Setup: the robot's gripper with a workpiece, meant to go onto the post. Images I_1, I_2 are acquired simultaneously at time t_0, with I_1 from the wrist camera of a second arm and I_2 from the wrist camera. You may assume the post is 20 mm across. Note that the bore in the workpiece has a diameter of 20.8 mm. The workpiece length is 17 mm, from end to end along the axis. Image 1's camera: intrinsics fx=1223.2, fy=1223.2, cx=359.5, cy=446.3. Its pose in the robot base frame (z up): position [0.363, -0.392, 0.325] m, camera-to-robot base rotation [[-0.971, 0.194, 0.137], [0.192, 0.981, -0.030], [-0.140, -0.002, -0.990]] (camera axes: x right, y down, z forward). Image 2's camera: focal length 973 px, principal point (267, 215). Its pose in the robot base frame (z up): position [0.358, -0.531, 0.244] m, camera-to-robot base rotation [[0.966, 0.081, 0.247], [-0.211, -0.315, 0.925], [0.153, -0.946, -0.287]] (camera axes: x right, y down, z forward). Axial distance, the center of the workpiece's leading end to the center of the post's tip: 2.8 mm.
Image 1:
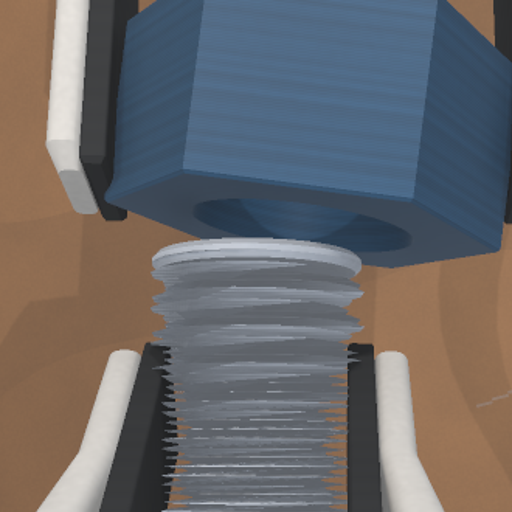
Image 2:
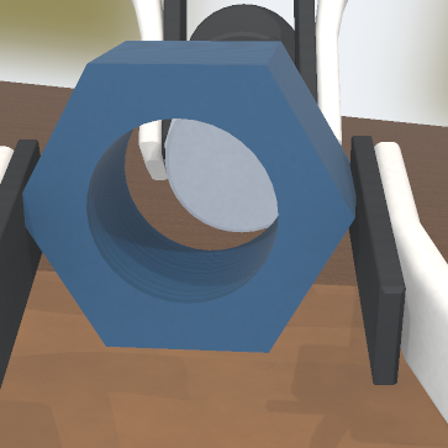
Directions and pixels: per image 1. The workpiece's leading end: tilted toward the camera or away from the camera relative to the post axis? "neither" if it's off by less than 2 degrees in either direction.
neither
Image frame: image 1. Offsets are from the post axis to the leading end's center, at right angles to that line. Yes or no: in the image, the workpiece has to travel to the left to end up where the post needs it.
Yes
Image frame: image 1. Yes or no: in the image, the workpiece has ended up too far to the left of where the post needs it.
No
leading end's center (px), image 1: (302, 227)
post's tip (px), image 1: (257, 256)
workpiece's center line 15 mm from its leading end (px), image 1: (322, 68)
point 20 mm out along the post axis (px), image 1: (258, 40)
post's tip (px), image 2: (240, 161)
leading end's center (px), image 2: (207, 171)
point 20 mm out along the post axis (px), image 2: (238, 209)
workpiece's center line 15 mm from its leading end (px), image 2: (184, 208)
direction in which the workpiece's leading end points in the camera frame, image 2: [0.10, -0.31, 0.94]
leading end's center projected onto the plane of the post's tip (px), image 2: (208, 165)
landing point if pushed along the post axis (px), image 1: (302, 257)
